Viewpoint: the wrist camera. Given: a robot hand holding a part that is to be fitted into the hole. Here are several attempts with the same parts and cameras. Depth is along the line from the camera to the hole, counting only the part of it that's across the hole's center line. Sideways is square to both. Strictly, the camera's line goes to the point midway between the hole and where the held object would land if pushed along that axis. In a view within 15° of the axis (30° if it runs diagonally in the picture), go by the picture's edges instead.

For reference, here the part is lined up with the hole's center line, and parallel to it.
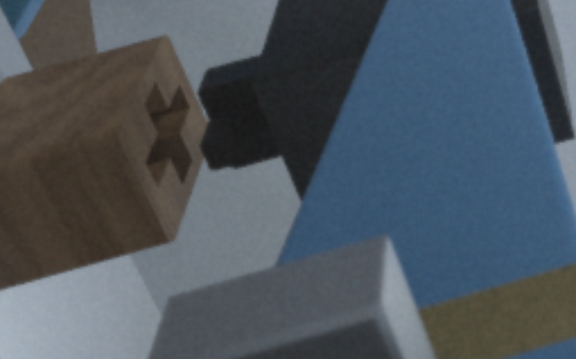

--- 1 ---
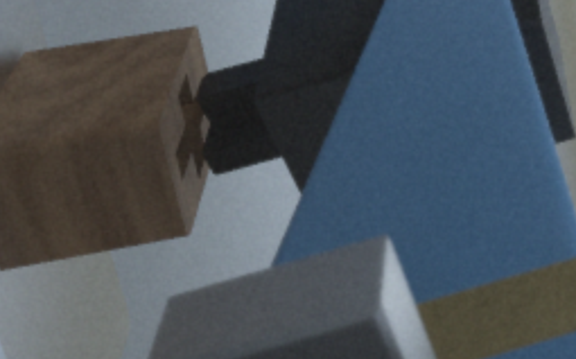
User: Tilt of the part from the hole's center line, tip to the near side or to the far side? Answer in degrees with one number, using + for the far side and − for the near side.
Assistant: 7
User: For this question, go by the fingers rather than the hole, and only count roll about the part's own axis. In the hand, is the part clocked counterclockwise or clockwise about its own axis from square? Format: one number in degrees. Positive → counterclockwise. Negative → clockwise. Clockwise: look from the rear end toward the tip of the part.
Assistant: 6
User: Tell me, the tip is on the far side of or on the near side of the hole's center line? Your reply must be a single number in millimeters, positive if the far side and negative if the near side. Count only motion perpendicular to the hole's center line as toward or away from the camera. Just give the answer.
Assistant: 0
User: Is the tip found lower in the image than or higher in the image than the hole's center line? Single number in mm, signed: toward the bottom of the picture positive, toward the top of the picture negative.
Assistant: 0
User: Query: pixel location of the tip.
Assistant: [218, 121]
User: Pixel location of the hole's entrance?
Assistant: [192, 125]
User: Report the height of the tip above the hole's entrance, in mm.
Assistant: 5 mm

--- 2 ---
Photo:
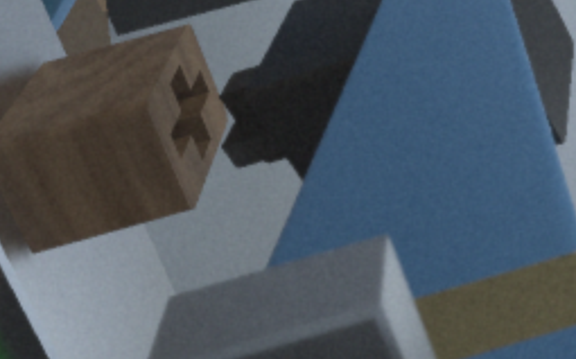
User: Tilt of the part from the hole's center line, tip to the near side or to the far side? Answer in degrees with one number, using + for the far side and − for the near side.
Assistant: 15
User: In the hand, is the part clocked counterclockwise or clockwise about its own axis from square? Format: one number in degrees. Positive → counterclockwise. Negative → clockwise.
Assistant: 1
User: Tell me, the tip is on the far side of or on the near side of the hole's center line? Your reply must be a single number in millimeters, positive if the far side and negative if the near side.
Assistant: -4
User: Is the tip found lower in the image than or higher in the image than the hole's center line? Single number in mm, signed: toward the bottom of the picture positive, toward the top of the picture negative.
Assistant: 4
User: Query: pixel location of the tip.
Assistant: [247, 119]
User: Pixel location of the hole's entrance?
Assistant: [191, 112]
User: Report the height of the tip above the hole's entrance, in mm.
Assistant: 13 mm

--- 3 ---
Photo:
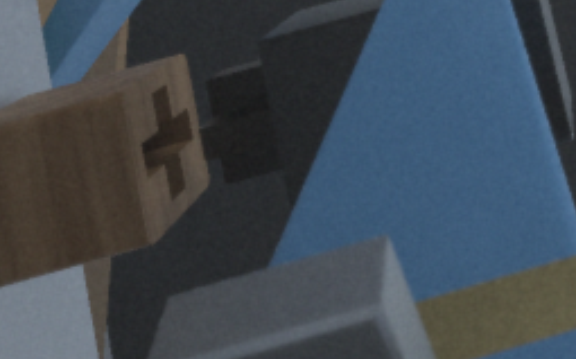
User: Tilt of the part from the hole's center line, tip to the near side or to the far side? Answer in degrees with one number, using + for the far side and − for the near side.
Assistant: 0
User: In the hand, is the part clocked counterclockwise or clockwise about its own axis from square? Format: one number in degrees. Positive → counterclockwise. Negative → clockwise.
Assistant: -25
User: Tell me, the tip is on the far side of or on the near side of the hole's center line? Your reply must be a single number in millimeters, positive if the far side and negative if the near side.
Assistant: 0
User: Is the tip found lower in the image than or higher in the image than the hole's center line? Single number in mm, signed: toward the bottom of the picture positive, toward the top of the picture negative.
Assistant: 0
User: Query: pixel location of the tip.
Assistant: [220, 127]
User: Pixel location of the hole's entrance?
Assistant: [168, 141]
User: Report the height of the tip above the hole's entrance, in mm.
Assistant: 10 mm
